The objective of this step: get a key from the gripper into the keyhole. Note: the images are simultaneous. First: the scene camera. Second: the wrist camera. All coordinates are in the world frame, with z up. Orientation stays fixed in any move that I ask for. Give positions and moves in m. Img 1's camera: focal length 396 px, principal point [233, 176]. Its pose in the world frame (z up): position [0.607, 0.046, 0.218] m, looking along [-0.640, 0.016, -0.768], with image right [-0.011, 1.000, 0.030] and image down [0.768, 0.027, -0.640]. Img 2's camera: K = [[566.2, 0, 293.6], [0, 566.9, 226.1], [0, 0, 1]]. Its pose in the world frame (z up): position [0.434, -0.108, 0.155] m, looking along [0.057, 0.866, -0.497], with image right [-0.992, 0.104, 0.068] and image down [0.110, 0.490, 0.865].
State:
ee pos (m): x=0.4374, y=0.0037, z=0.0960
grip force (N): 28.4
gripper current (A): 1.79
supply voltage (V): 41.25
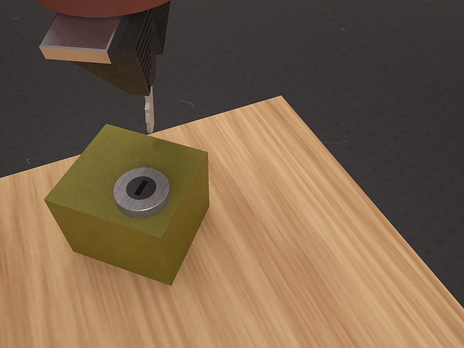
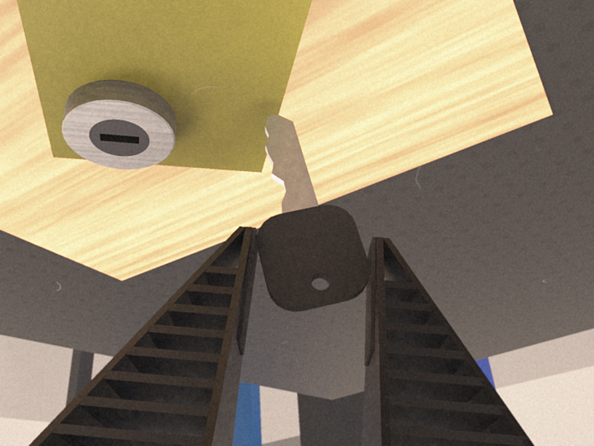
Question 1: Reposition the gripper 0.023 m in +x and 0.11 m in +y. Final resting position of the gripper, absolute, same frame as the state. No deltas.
x=0.4604, y=0.1137, z=0.0960
